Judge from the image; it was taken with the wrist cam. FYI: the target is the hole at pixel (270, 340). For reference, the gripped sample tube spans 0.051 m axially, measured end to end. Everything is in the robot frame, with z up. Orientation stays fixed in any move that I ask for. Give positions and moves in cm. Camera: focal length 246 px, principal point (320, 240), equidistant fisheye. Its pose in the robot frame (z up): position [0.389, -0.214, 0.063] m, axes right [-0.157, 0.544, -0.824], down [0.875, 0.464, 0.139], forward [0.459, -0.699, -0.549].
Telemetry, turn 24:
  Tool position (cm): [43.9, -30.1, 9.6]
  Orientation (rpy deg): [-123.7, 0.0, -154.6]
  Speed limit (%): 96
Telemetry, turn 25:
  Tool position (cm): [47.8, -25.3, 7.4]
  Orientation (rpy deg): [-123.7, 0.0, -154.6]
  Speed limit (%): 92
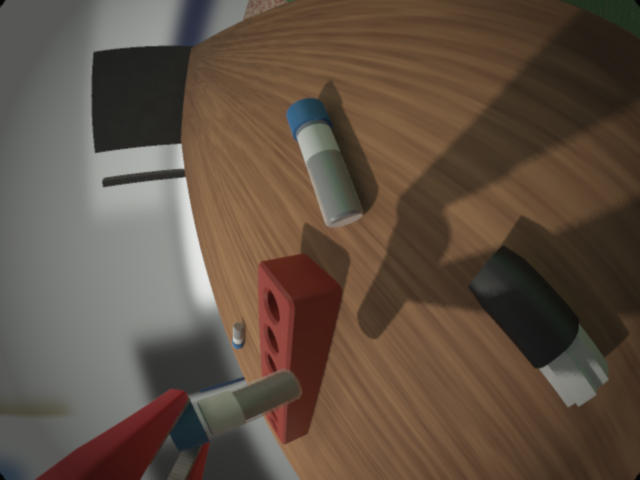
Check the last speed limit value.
92%
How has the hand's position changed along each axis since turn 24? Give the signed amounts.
[3.9, 4.8, -2.2]
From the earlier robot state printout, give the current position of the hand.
[47.8, -25.3, 7.4]
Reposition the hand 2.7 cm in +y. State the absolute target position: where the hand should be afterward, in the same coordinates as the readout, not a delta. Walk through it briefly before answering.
Now at [47.8, -25.3, 7.4]
Move by [0.0, 2.7, 0.0]
x: 47.8 + 0.0 = 47.8
y: -25.3 + 2.7 = -22.6
z: 7.4 + 0.0 = 7.4
So: [47.8, -22.6, 7.4]
